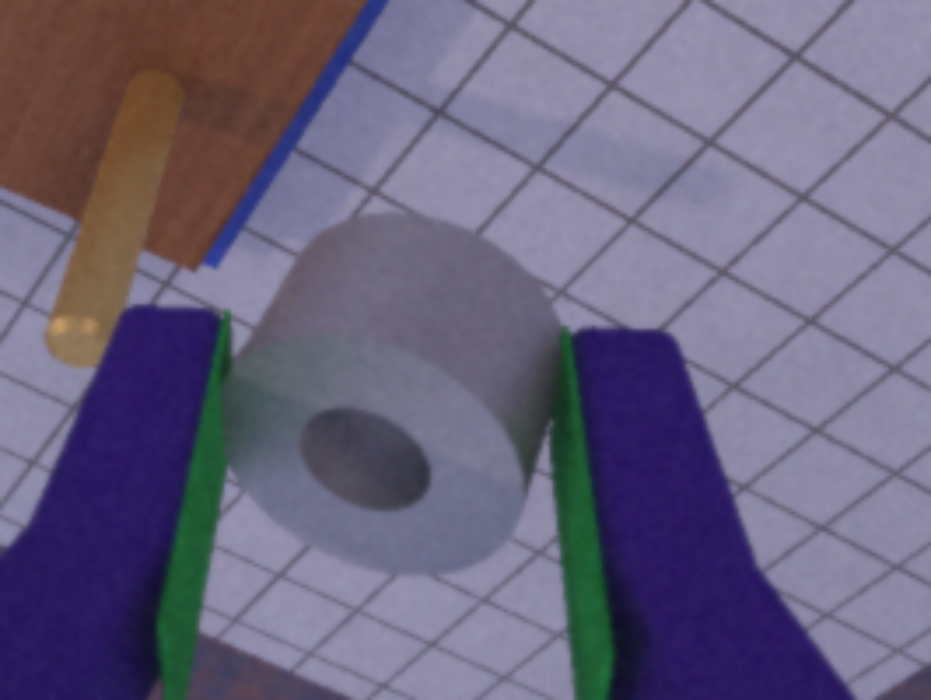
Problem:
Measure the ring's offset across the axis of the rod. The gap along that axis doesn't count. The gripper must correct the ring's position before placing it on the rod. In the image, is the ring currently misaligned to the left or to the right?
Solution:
To the right

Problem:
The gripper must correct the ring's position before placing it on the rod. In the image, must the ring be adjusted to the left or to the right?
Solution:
To the left

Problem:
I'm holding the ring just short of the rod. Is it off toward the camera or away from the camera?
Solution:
It's off toward the camera.

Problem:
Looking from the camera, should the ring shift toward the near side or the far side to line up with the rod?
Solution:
Far side

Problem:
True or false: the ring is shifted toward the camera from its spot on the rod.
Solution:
True

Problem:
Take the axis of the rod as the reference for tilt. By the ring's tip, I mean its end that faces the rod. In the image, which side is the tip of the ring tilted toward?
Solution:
Right

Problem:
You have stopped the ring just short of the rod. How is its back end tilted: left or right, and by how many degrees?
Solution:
Left, 15.4°
